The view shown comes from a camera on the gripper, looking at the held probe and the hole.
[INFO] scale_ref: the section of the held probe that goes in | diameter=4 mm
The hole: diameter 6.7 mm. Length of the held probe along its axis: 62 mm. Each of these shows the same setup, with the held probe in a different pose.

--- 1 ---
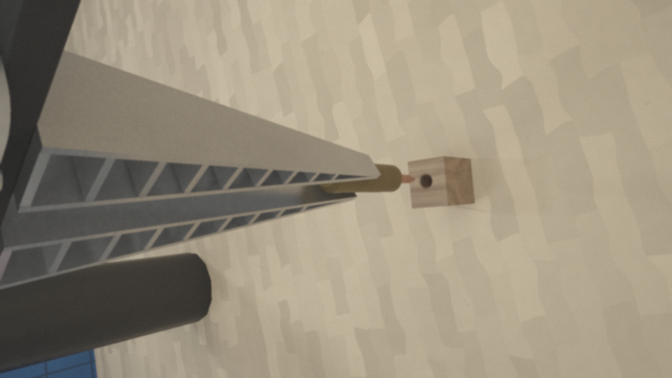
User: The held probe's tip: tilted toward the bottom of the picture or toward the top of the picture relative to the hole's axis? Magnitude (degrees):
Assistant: 1 degree down

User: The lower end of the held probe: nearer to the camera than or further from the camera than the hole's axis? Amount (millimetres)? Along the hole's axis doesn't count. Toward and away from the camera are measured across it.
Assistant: 1 mm nearer

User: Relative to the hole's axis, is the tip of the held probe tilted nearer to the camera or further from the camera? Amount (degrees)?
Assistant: 1 degree further

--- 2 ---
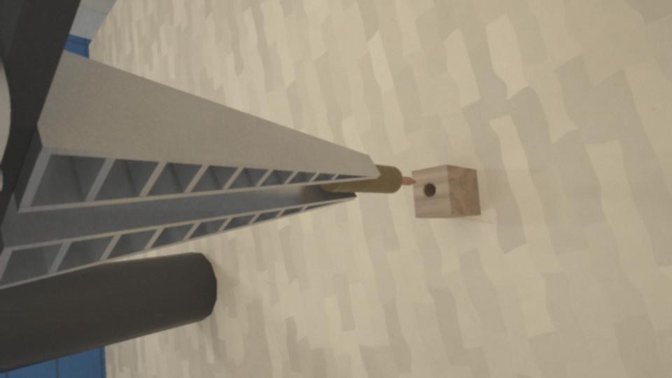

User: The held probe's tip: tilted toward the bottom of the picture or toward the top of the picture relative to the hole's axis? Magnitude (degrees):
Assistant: 1 degree up

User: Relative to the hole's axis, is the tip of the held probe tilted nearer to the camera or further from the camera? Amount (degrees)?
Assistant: 3 degrees further

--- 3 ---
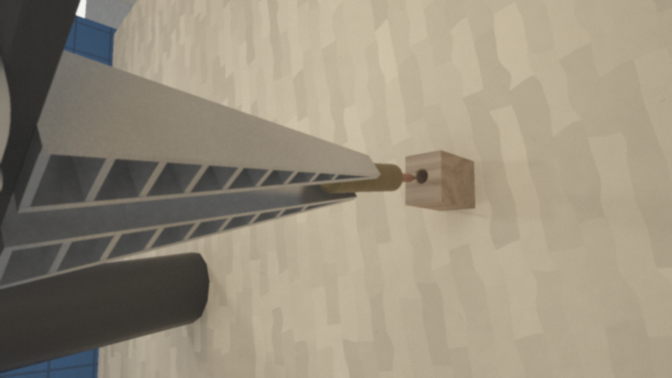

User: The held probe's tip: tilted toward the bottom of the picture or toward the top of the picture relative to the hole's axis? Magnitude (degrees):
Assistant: 7 degrees up

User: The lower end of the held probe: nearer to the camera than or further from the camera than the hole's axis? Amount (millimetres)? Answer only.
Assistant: 1 mm further

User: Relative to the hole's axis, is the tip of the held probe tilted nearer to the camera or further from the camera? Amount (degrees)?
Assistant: 7 degrees further

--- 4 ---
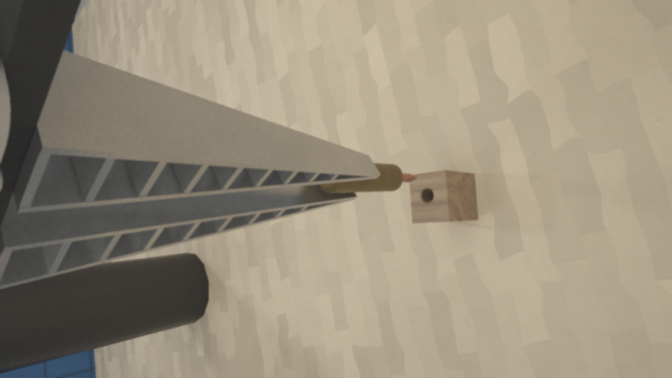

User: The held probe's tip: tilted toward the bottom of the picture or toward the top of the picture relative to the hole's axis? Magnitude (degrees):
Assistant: 2 degrees up

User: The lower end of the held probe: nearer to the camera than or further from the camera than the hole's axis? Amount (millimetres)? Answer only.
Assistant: 2 mm further

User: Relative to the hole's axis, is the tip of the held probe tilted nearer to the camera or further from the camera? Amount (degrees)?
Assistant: 2 degrees further

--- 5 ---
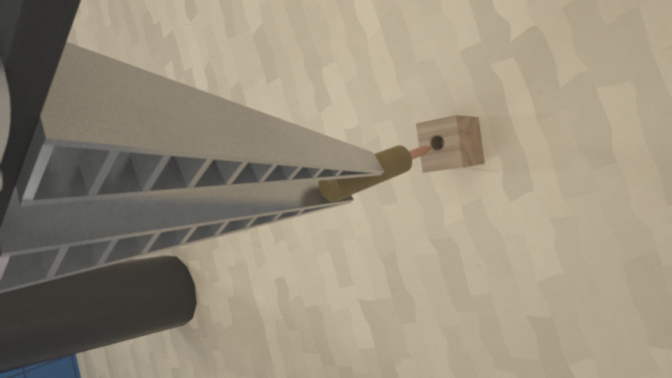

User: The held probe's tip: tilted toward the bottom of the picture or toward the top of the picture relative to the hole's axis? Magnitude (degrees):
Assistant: 12 degrees up

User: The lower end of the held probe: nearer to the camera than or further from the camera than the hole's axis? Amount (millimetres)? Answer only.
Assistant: 1 mm nearer

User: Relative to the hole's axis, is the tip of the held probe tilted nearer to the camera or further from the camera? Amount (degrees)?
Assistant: 15 degrees nearer

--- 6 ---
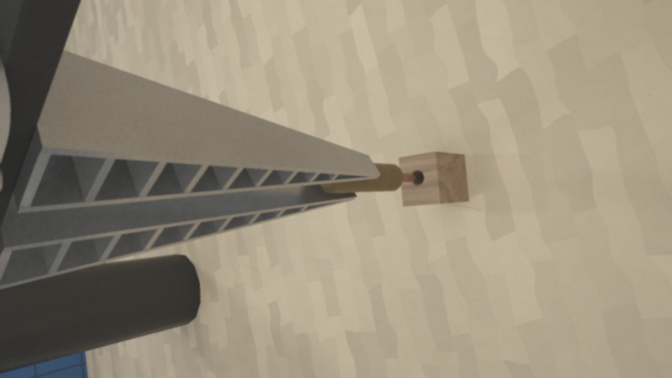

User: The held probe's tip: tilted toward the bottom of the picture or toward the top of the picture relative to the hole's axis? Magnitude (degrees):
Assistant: 0 degrees

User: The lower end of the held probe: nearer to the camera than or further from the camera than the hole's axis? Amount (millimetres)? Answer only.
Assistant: 0 mm

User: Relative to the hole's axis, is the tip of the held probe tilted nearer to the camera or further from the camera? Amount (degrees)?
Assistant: 0 degrees

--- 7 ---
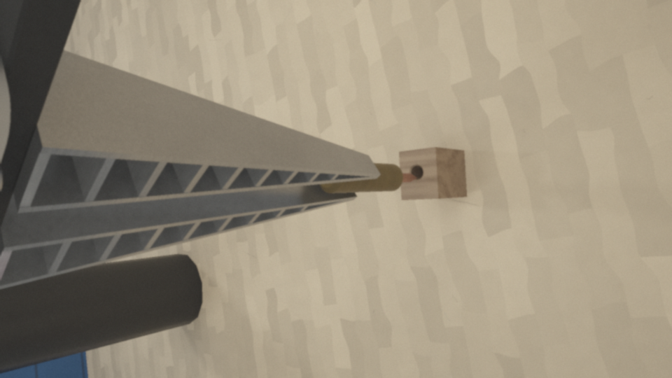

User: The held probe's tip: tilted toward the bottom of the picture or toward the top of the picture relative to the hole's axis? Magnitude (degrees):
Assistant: 0 degrees

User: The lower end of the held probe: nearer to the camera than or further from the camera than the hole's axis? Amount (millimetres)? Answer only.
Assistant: 2 mm nearer

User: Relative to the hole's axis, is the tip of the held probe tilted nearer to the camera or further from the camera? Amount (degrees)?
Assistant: 0 degrees

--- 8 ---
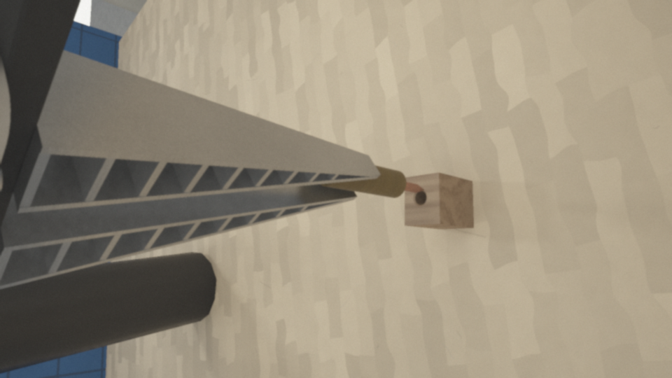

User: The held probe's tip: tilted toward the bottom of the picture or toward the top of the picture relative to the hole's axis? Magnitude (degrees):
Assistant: 0 degrees

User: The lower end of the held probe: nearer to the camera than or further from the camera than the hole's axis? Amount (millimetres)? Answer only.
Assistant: 5 mm nearer

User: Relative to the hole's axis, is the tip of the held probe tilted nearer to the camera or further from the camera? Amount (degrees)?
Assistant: 0 degrees
